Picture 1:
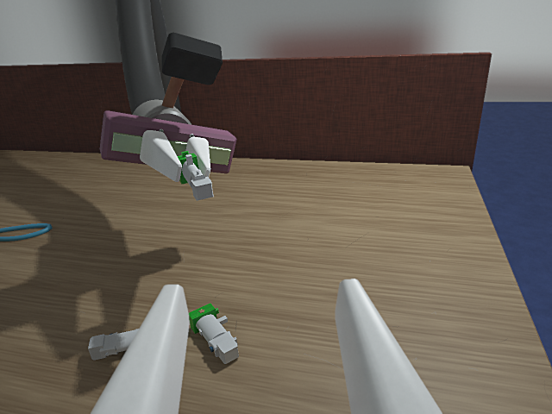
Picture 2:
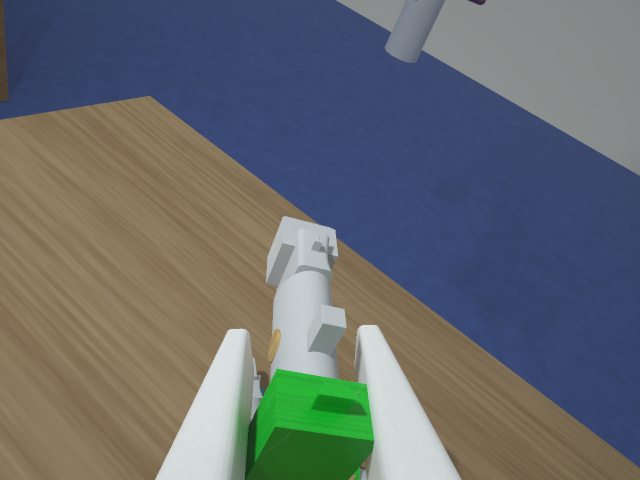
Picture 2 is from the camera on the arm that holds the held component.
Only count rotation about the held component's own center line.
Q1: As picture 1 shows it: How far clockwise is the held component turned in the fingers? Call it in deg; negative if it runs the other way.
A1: -19

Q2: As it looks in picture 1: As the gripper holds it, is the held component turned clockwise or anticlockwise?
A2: anticlockwise

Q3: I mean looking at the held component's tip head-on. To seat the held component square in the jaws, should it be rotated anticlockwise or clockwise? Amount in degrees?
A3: clockwise, 19°

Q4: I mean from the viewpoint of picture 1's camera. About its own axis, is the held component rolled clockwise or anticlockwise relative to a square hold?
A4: anticlockwise
